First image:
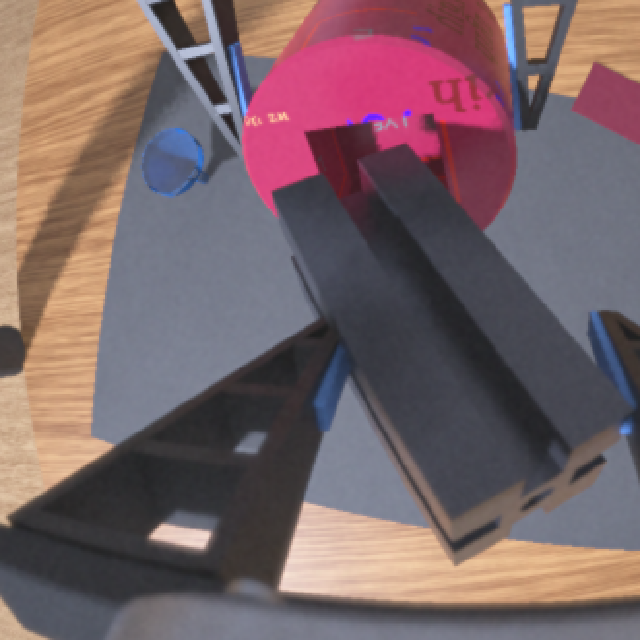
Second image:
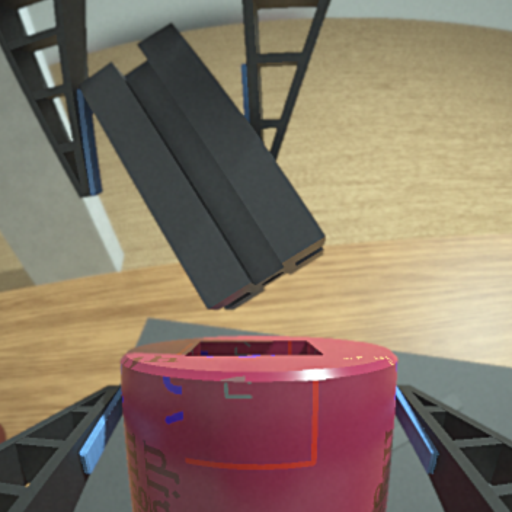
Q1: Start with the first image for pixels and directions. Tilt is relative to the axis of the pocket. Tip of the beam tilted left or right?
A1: Left

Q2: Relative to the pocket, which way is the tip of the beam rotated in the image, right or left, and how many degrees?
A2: Left, 31 degrees

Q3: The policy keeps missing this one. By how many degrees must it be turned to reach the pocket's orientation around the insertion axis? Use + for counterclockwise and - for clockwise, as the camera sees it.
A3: 8°

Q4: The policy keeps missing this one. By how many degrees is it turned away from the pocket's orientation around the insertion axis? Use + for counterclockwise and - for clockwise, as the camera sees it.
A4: -8°

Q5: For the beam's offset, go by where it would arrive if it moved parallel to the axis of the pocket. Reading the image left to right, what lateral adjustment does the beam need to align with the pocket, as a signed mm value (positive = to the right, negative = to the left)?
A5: +5 mm

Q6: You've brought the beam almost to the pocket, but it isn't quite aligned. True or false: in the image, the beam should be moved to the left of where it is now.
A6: False
